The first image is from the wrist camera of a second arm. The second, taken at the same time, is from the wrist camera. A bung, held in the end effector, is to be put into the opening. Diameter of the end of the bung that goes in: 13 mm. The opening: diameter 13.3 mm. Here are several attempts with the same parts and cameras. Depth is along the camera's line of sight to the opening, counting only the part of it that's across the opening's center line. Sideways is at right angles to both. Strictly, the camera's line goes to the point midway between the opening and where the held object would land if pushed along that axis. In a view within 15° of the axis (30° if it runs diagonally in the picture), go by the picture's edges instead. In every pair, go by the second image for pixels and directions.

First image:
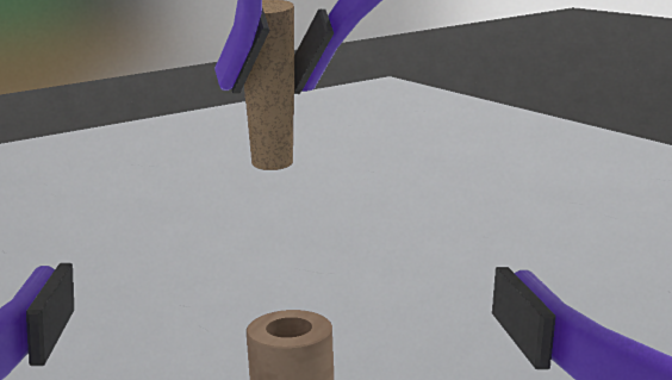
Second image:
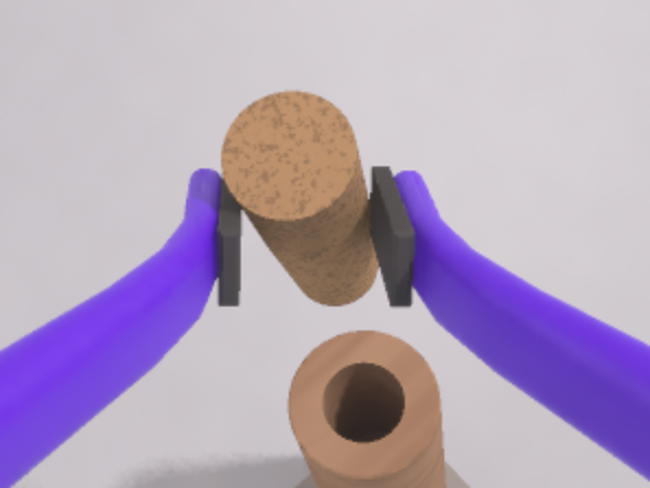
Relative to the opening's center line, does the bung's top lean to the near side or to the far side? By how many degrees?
Near side, 7°

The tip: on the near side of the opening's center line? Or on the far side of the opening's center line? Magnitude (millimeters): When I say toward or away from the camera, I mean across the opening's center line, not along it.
Far side, 4.3 mm

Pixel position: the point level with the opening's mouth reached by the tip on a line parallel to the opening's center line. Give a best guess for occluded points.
[361, 376]

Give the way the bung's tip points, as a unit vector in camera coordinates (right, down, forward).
[0.16, 0.33, 0.93]

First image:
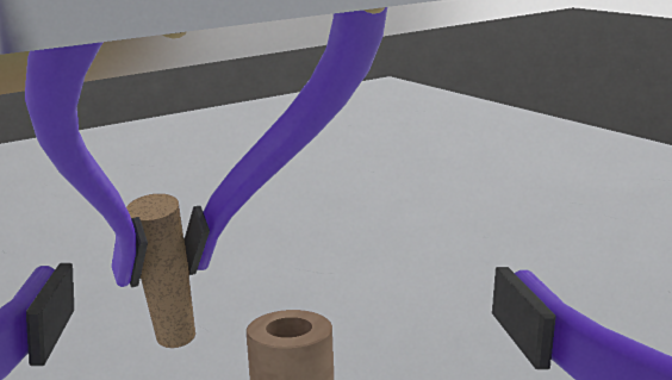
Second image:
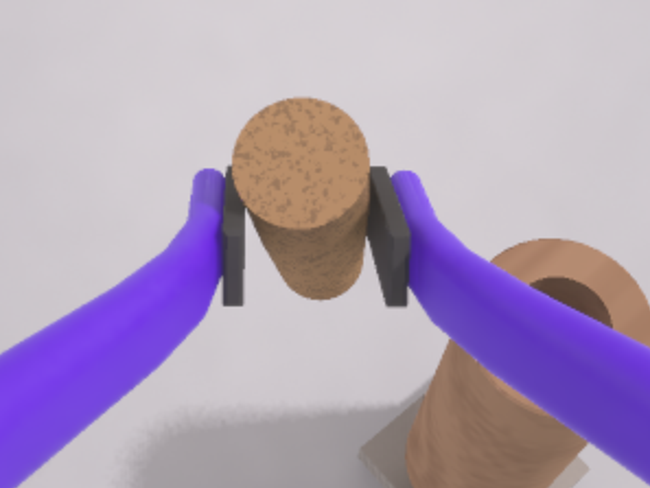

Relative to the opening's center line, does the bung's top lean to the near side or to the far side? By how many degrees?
Near side, 11°

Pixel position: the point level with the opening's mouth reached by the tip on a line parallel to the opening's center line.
[319, 261]

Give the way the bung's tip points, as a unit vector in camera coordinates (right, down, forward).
[0.09, 0.29, 0.95]

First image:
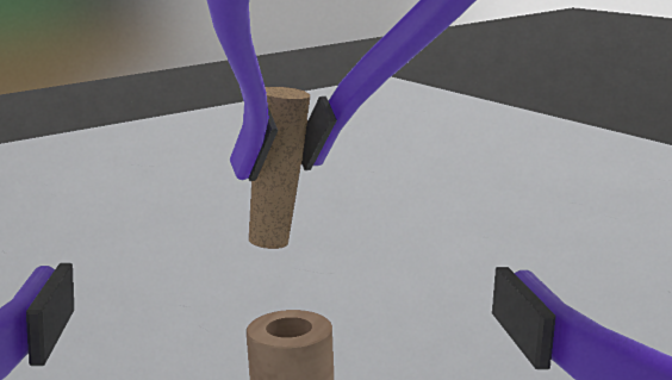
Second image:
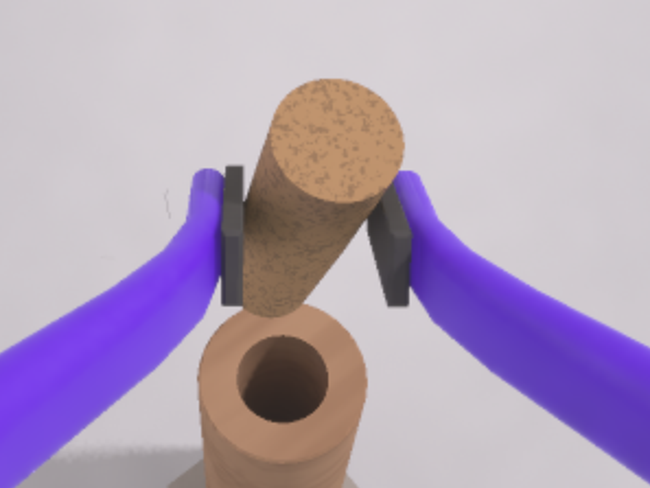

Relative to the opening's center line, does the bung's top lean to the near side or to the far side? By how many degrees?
Near side, 3°

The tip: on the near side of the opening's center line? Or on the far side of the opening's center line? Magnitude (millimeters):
Far side, 4.9 mm

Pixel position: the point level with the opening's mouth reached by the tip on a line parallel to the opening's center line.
[265, 344]

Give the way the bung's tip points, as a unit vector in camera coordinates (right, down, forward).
[-0.17, 0.40, 0.90]

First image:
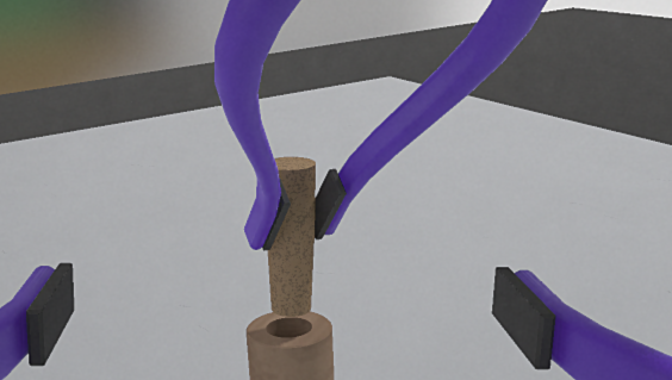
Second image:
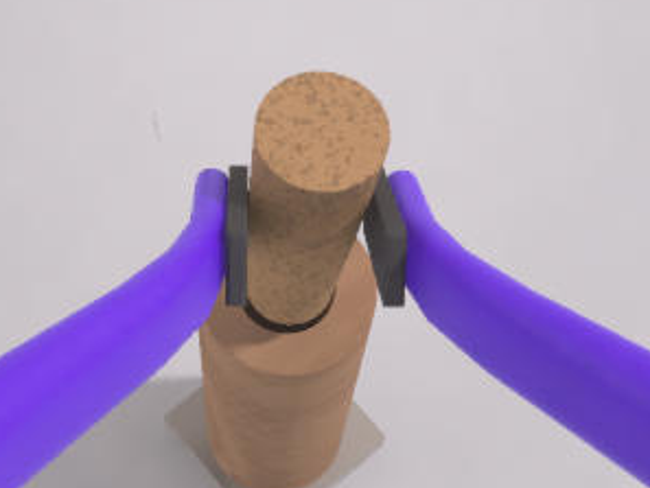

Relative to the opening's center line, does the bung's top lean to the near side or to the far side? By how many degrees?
0°

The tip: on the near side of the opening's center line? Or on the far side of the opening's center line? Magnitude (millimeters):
Near side, 2.2 mm

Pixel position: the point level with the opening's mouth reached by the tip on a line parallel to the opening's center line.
[287, 302]

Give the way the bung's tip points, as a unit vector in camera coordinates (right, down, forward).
[-0.07, 0.45, 0.89]

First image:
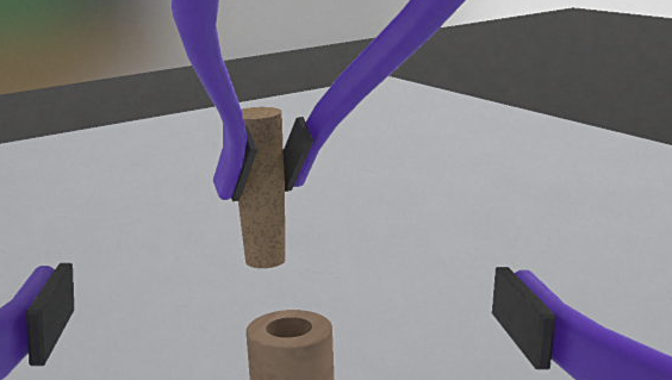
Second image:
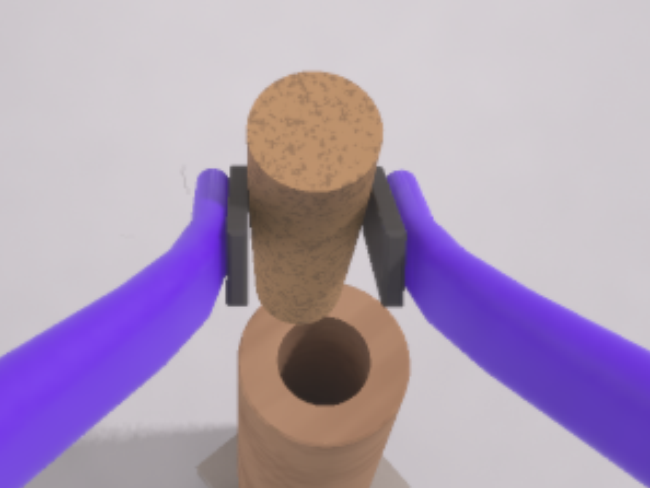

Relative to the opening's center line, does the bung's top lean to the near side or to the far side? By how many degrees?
0°

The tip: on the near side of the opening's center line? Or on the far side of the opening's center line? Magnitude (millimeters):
Far side, 3.1 mm

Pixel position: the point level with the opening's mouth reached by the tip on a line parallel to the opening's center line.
[293, 335]

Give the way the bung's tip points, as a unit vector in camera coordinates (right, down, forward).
[-0.02, 0.45, 0.89]

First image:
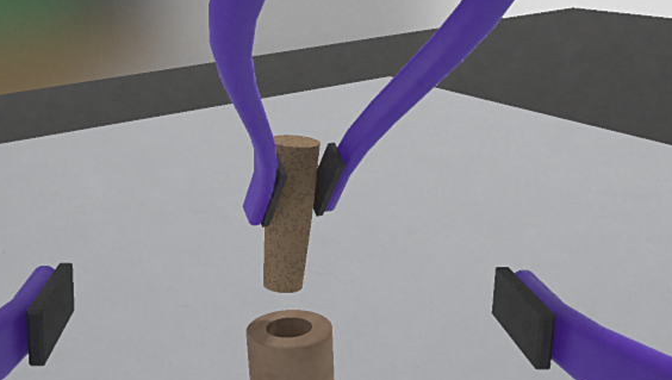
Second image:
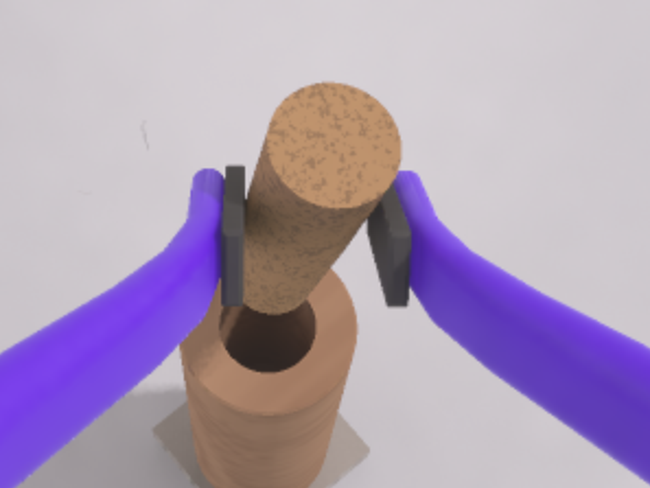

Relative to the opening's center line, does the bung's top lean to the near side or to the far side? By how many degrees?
Near side, 1°

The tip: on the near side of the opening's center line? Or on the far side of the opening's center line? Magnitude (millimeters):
Far side, 3.6 mm

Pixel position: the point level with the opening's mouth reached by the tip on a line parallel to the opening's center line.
[270, 300]

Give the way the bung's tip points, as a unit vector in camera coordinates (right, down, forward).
[-0.15, 0.38, 0.91]
